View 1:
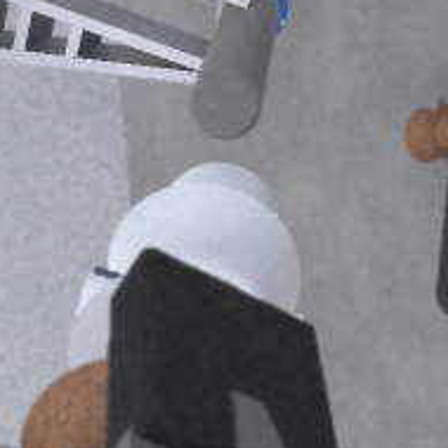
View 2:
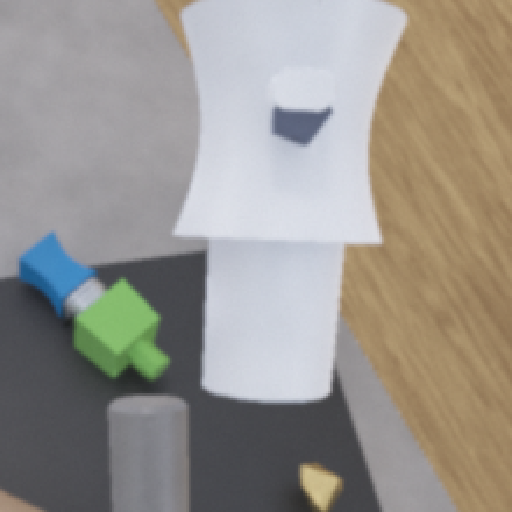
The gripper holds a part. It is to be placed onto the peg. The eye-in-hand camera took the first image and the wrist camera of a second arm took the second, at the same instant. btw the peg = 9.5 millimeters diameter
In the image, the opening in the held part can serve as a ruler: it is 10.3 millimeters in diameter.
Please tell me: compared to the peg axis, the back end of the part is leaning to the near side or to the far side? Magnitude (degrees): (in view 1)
3° to the far side

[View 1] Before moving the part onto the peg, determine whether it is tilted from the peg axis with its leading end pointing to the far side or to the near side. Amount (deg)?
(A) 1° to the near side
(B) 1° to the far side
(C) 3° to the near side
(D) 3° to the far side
C

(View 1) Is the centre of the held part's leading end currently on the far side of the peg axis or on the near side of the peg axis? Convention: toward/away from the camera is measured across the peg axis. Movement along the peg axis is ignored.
Far side

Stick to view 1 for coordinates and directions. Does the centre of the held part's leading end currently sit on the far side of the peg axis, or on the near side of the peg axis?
Far side
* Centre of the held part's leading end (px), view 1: (220, 216)
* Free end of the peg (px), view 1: (225, 106)
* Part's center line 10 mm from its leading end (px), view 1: (211, 248)
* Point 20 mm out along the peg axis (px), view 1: (211, 156)
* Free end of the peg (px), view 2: (147, 400)
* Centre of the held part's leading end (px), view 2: (265, 389)
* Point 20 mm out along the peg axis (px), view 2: (142, 223)
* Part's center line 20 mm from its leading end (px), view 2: (278, 218)
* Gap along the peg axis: 0.5 mm
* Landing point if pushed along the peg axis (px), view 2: (265, 394)
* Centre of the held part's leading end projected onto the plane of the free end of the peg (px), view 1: (220, 215)

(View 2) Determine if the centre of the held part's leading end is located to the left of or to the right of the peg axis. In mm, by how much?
14.4 mm right
